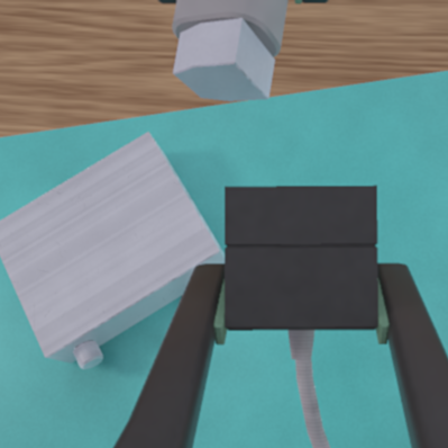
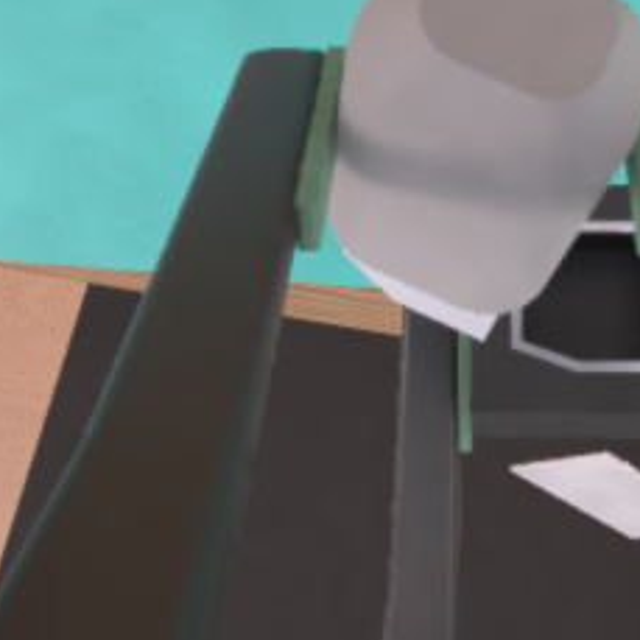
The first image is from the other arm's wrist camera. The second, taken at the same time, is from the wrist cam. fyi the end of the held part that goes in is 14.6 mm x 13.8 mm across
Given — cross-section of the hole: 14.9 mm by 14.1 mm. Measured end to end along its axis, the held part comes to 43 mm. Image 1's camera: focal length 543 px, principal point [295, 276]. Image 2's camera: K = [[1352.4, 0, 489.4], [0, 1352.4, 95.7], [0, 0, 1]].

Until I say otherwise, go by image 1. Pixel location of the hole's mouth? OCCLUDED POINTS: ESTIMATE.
[300, 199]

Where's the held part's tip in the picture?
[219, 84]

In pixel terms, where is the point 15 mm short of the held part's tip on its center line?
[231, 12]

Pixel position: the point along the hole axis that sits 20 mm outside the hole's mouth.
[300, 94]

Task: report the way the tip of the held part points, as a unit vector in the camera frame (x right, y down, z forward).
[-0.14, 0.98, -0.12]

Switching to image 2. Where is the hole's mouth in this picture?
[591, 295]

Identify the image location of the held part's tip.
[438, 241]

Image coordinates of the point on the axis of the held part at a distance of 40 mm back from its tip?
[511, 40]

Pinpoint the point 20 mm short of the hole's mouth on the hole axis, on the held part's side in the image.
[607, 250]

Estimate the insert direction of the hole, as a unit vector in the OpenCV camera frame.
[0.00, 0.35, 0.94]

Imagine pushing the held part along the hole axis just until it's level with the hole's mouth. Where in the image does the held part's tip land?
[445, 292]

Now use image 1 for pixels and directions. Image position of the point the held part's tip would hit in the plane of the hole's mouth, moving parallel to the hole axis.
[218, 199]

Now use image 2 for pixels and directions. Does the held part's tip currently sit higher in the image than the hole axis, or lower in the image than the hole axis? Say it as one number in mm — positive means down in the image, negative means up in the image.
-0.3

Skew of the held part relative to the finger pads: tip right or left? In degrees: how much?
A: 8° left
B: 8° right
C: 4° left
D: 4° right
A

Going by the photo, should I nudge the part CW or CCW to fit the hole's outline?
Nudge it 23° CCW.

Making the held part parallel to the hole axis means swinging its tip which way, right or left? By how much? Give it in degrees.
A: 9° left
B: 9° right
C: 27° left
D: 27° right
B

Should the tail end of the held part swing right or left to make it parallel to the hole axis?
left

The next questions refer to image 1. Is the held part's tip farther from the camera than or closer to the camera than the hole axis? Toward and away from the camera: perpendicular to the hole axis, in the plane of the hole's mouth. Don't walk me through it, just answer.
farther

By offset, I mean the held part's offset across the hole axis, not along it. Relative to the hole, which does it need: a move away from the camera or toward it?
toward

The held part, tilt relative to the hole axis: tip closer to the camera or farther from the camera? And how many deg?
closer, 4°

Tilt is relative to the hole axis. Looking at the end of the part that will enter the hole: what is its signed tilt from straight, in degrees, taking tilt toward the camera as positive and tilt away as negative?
4°

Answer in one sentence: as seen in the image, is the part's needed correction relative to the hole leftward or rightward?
Its needed correction is rightward.
